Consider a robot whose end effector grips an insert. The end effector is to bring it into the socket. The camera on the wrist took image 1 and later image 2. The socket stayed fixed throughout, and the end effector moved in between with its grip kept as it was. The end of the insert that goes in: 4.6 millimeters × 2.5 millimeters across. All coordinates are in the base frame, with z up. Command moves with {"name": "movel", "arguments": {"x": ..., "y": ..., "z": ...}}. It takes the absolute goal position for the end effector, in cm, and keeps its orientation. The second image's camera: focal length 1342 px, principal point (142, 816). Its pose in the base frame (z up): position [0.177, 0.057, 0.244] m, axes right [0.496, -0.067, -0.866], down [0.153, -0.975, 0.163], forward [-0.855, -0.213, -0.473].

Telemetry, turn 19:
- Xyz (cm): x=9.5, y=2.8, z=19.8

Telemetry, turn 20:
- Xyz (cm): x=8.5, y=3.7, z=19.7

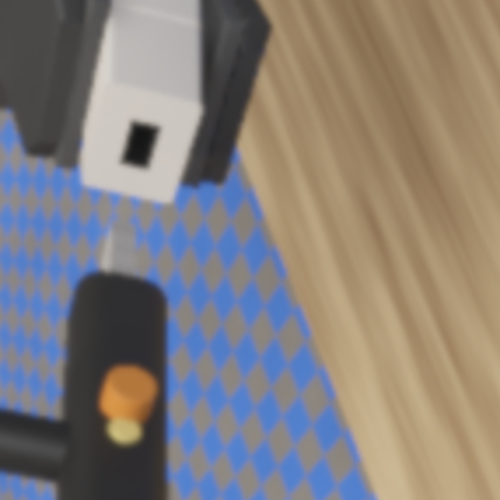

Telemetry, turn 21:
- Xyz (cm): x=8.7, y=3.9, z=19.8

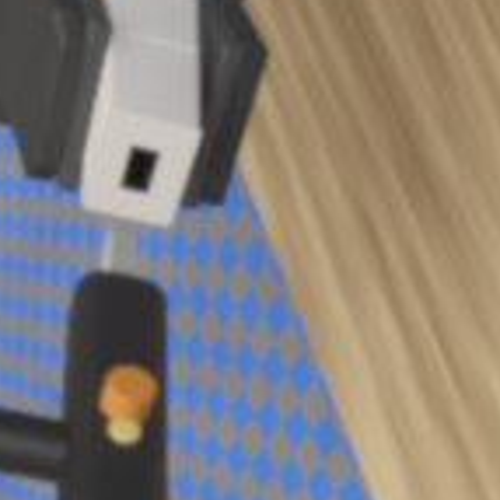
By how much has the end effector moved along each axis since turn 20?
x=0.2, y=0.2, z=0.1
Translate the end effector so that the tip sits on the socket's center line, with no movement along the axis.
{"name": "movel", "arguments": {"x": 8.8, "y": 3.9, "z": 19.6}}
